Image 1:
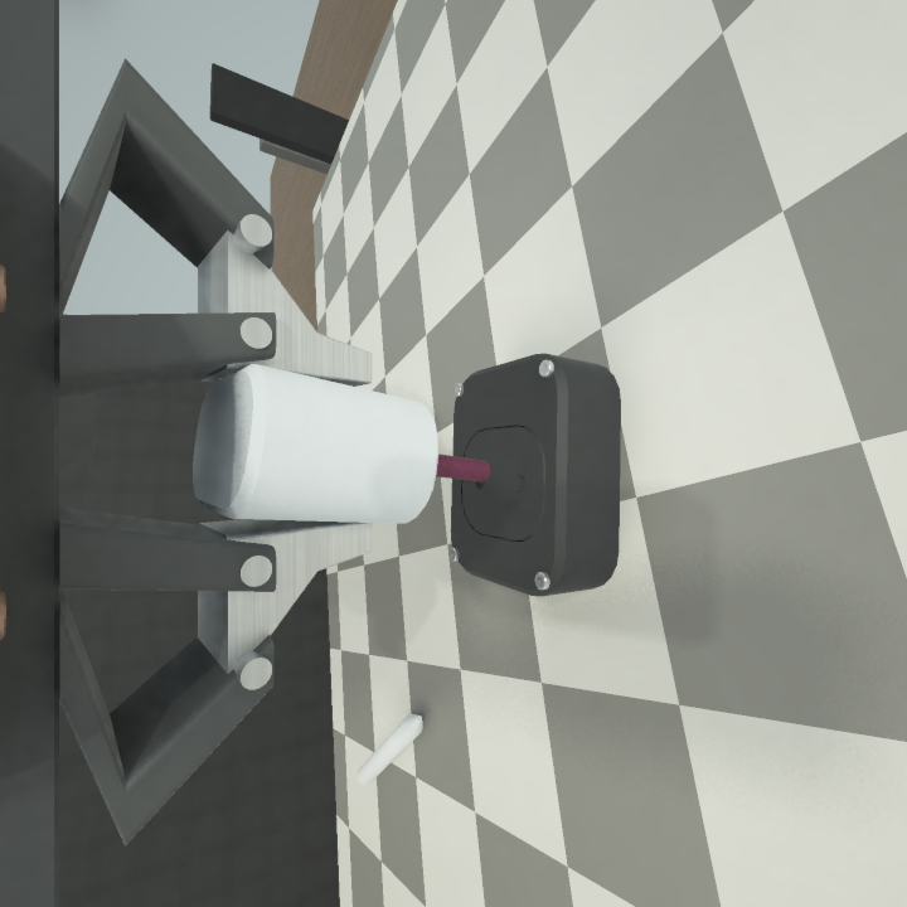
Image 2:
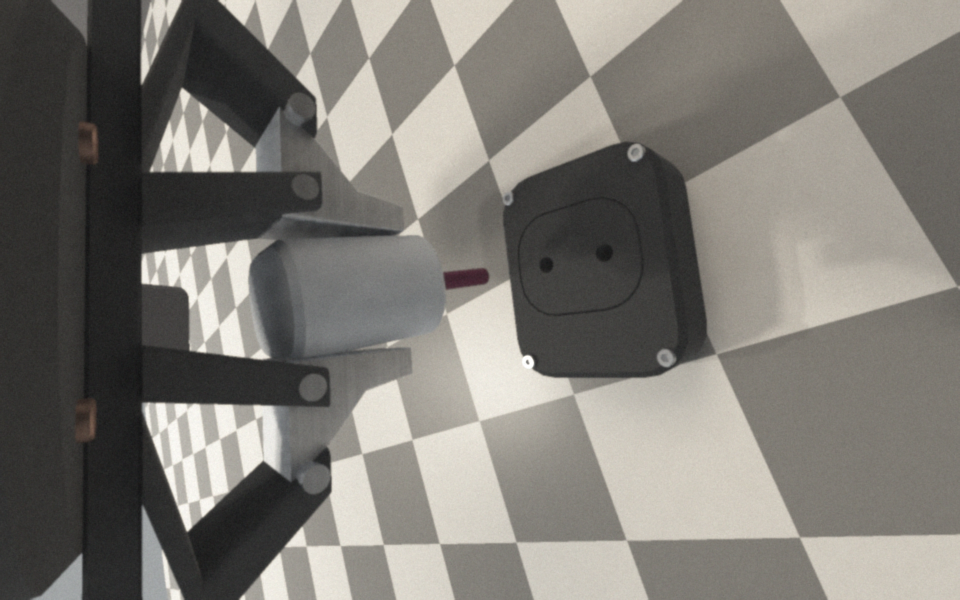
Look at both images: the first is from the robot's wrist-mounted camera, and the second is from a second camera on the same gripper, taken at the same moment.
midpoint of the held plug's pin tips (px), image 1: [455, 469]
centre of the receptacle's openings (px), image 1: [498, 482]
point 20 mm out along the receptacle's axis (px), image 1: [437, 481]
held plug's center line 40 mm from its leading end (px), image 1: [275, 446]
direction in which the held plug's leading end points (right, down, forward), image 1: [0.75, 0.12, 0.65]
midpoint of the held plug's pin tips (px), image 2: [462, 280]
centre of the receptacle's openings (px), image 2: [573, 259]
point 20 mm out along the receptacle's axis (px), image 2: [535, 256]
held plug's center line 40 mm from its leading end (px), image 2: [314, 299]
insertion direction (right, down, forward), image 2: [0.65, -0.03, 0.76]
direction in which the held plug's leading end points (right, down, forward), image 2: [0.75, -0.12, 0.65]
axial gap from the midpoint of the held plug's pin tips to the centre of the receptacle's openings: 26.8 mm
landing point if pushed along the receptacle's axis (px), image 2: [519, 280]
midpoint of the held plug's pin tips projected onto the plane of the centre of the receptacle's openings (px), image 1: [546, 472]
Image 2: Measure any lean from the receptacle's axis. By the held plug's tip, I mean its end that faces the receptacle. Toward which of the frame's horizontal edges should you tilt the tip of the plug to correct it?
Toward the bottom edge
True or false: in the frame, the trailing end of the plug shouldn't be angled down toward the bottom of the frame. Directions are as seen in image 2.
True
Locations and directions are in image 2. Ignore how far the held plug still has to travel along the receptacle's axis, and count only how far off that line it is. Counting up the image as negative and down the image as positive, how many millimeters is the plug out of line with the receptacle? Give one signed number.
+6.9 mm
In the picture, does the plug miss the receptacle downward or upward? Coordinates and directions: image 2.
It misses downward in the picture.
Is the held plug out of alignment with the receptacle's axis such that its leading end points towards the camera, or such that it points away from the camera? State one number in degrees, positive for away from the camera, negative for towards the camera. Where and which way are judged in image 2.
-8
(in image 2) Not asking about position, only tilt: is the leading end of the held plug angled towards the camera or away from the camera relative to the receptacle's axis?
towards
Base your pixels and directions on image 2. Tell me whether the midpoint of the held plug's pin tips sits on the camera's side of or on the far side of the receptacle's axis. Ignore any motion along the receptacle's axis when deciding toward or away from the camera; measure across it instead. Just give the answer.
far side
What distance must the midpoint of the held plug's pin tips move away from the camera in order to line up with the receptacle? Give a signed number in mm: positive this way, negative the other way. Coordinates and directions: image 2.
-19.1
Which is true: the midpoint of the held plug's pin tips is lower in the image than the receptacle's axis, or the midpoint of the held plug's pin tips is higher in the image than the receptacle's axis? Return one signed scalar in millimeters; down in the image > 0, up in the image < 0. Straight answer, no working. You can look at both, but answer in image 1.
-2.9
